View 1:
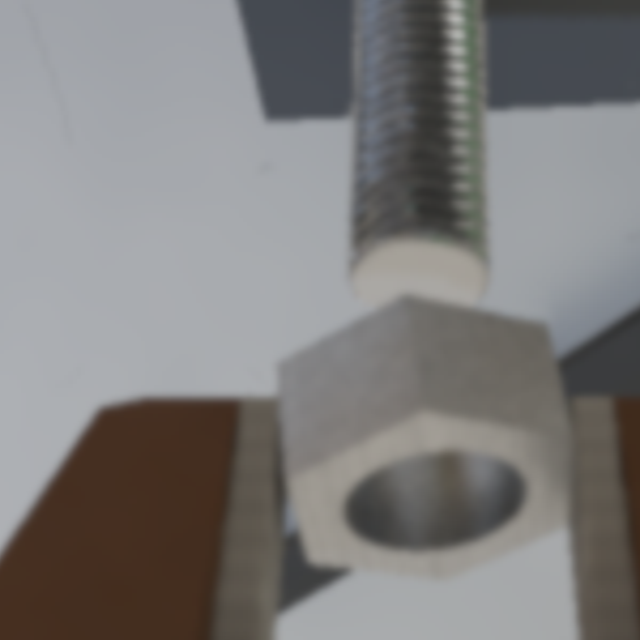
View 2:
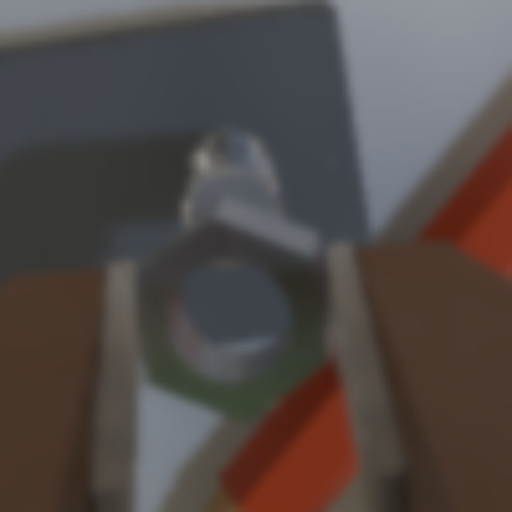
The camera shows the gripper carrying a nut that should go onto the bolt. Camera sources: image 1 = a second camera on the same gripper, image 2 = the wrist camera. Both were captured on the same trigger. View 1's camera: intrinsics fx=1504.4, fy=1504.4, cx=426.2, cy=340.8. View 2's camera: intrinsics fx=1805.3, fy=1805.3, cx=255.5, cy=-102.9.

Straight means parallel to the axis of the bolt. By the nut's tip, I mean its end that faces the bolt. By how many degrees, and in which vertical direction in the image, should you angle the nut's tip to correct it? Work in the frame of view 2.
4° down
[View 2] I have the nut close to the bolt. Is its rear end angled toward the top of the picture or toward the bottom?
Bottom
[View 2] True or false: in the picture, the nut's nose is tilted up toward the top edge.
True
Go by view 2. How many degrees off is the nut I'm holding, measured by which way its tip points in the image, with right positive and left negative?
7°
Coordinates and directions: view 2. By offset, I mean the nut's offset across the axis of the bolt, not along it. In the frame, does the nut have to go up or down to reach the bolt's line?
It has to go up in the frame.
